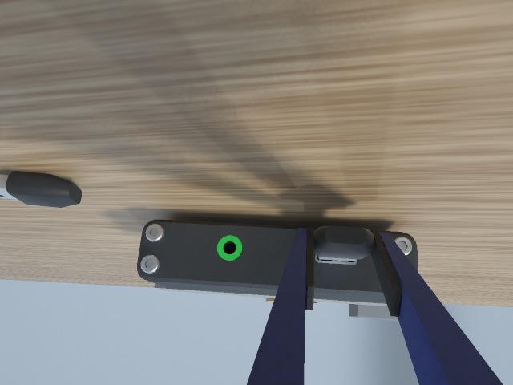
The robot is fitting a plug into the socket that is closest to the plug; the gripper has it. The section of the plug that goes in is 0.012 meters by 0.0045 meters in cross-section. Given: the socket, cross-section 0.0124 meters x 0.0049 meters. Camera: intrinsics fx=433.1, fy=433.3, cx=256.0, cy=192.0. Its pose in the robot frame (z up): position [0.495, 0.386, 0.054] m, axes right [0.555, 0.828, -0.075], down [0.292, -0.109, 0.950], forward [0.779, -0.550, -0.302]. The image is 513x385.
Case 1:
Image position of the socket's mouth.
[336, 254]
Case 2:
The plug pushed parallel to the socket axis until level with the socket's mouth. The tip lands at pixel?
[336, 254]
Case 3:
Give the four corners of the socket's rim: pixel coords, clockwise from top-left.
[317, 245], [355, 247], [354, 262], [317, 260]
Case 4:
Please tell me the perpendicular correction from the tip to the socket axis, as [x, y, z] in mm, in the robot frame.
[-0.1, -0.1, -0.1]
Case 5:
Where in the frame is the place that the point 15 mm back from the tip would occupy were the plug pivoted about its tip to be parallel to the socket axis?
[341, 245]
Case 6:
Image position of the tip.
[336, 253]
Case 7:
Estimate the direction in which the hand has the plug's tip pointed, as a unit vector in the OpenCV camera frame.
[0.09, 0.31, 0.95]
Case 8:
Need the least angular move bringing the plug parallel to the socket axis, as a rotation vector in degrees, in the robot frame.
[0, 0, 0]
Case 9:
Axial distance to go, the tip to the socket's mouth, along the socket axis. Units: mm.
Unclear from nearly end-on: about 0 to 14 mm. A look from the side would settle it.
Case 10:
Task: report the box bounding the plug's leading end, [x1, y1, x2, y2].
[318, 246, 355, 261]
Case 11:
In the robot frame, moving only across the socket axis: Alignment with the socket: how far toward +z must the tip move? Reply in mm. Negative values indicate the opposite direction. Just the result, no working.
-0.1
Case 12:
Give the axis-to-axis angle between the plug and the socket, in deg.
0
